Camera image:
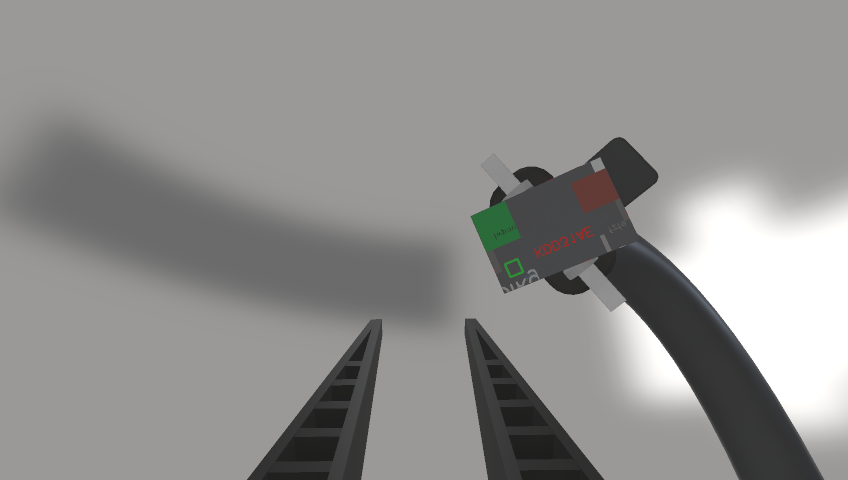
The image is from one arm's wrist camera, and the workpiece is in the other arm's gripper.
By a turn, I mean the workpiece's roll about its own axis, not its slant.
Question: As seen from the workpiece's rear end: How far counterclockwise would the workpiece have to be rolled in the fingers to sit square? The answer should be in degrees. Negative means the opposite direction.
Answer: -17
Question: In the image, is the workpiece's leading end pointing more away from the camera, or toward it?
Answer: Toward
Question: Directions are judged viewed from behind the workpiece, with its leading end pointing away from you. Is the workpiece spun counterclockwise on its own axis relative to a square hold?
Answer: Yes
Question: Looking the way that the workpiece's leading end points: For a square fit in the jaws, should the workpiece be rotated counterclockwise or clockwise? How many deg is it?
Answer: Clockwise, 17°
